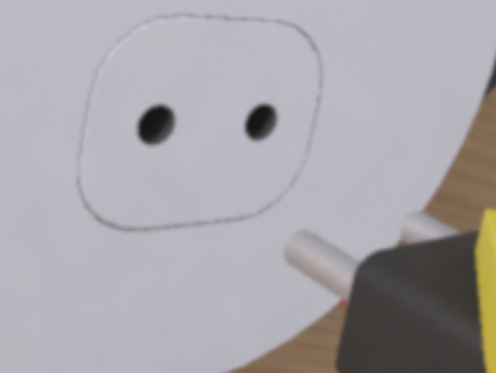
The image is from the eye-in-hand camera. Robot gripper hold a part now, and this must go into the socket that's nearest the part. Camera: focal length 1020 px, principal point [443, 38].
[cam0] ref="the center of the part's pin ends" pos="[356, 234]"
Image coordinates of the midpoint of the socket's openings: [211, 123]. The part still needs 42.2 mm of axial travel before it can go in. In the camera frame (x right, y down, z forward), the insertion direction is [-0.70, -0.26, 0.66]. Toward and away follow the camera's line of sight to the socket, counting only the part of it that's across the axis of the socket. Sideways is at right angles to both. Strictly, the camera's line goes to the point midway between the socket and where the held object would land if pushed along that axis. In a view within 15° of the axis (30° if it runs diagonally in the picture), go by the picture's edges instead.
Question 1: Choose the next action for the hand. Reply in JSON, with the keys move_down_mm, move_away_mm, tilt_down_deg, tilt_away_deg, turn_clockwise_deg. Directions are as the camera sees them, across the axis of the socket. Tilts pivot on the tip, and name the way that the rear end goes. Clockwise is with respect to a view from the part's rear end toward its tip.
{"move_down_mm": -3.1, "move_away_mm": 6.1, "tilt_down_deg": 0, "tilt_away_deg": -2, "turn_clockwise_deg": 1}
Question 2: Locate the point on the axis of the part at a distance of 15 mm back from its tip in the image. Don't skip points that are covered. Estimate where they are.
[445, 287]
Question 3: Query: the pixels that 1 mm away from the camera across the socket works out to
5.1
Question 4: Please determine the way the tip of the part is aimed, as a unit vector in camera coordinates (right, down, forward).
[-0.72, -0.27, 0.64]
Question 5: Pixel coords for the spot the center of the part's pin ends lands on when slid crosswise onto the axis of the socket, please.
[396, 228]
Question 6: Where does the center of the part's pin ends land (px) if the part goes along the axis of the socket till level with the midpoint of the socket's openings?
[172, 125]
